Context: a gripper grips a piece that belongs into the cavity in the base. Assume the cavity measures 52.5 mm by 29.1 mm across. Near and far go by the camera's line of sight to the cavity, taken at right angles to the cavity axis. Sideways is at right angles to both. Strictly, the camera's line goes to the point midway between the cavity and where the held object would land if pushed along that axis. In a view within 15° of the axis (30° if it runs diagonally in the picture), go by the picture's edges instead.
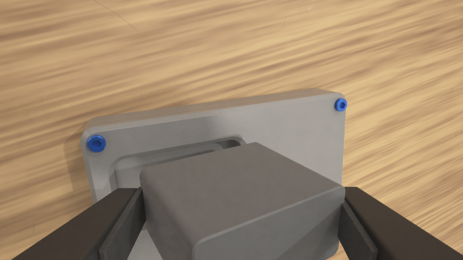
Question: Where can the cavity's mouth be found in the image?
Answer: (186, 183)
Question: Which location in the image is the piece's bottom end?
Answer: (206, 183)
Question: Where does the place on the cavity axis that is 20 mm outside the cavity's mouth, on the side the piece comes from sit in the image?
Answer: (198, 206)
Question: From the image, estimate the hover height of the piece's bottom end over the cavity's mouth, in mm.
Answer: 14 mm
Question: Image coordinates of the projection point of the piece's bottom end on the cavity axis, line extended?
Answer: (194, 199)
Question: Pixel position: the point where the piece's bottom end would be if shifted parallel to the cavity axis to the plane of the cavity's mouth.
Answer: (196, 168)
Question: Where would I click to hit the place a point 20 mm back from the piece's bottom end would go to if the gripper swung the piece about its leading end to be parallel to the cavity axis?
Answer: (225, 210)
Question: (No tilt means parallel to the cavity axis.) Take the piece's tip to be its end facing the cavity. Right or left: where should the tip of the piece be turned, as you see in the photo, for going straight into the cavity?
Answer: right
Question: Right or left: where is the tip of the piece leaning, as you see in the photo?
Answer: left
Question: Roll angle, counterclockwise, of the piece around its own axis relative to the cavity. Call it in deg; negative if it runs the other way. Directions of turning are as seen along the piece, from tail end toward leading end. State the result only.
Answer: -2
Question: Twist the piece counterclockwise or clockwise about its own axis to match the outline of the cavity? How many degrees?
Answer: counterclockwise, 2°
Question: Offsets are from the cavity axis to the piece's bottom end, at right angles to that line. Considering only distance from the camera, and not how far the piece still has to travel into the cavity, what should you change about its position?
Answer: Move it farther from the camera
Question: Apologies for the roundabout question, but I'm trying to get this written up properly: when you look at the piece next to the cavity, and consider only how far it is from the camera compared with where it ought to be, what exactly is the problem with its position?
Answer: It's too close to the camera
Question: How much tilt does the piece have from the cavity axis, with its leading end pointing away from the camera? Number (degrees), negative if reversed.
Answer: -6
